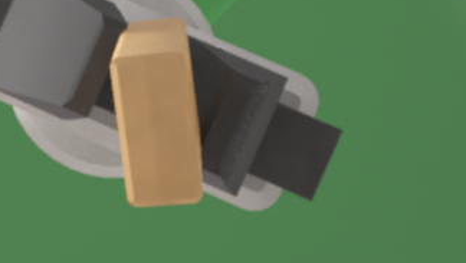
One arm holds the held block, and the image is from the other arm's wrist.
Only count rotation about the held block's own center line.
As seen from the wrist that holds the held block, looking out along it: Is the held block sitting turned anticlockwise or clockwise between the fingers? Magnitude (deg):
clockwise, 30.8 degrees
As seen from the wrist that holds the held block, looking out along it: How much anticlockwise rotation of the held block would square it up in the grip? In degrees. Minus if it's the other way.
30.8
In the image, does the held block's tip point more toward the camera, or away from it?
toward
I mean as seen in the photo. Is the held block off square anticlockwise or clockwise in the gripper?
anticlockwise
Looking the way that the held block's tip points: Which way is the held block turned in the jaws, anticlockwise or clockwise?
clockwise
